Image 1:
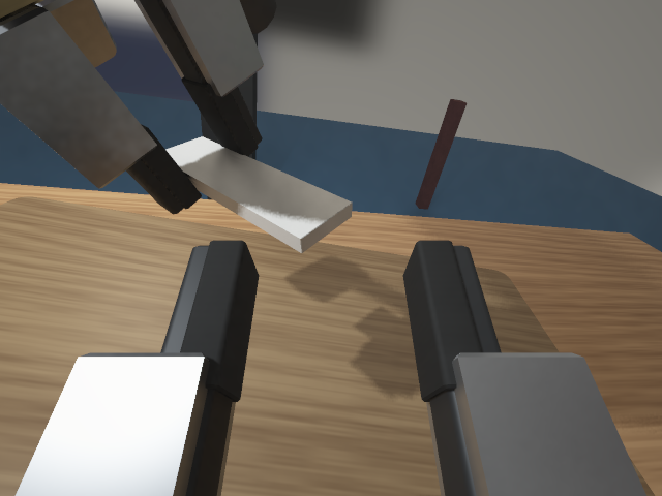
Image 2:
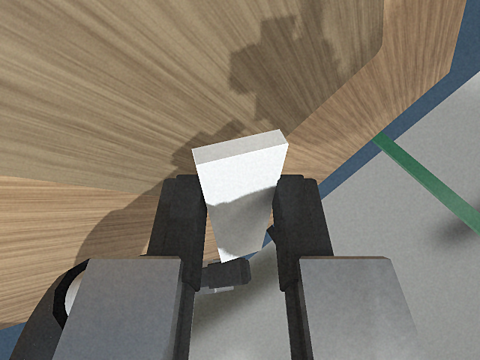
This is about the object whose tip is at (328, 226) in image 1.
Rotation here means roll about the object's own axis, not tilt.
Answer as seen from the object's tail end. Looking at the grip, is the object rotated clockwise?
No
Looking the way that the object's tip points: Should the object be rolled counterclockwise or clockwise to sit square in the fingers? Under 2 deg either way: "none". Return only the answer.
Clockwise
